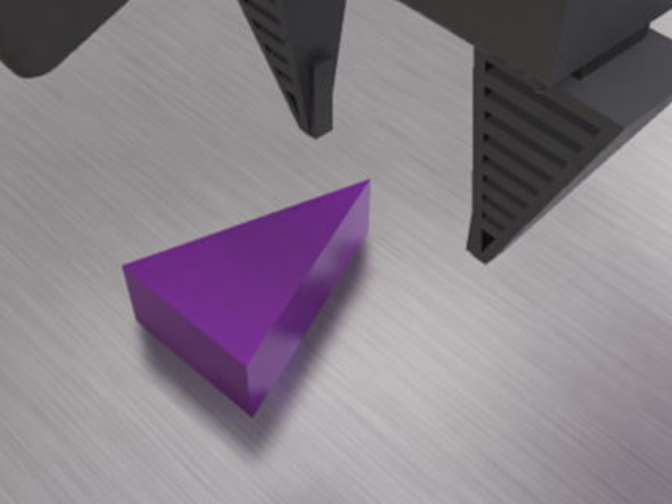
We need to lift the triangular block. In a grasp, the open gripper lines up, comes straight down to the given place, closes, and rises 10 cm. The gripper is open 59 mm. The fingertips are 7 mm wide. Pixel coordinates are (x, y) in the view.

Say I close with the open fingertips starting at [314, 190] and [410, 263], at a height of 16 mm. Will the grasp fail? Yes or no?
No
